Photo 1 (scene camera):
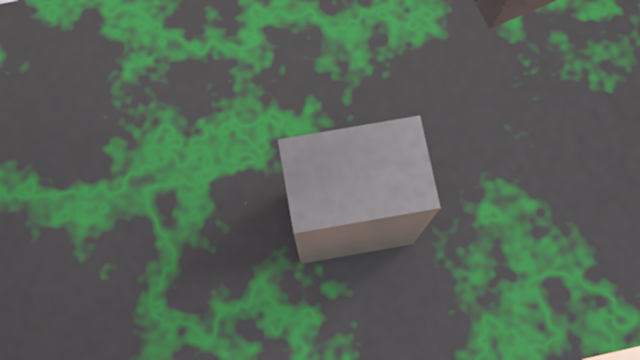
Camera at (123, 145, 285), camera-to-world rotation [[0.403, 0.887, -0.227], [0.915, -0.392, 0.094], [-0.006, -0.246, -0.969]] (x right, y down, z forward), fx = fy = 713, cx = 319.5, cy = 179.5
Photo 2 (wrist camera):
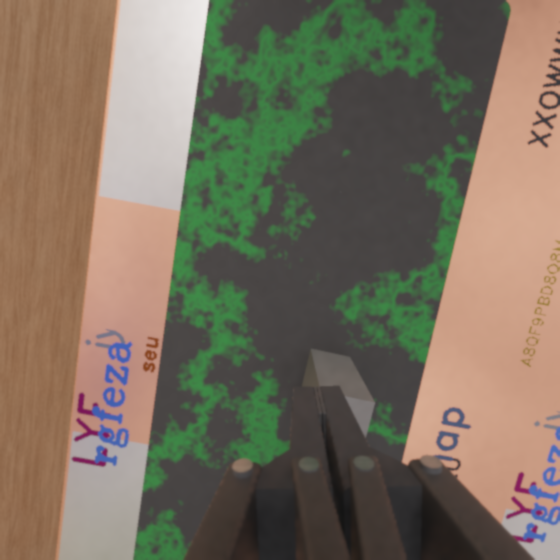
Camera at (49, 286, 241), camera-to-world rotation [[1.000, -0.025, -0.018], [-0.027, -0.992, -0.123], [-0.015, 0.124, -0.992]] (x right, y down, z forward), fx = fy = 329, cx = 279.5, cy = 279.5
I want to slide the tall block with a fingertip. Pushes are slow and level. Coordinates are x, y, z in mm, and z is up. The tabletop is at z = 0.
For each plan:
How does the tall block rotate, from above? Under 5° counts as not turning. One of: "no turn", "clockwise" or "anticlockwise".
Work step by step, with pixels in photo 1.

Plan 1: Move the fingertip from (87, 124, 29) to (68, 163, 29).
Center of mass: (353, 198)
Path: (230, 288) to (308, 198)
Looking along the push, its line passes 13 mm left of the center of mass.
Pushing on the left turns it clockwise.
Answer: clockwise
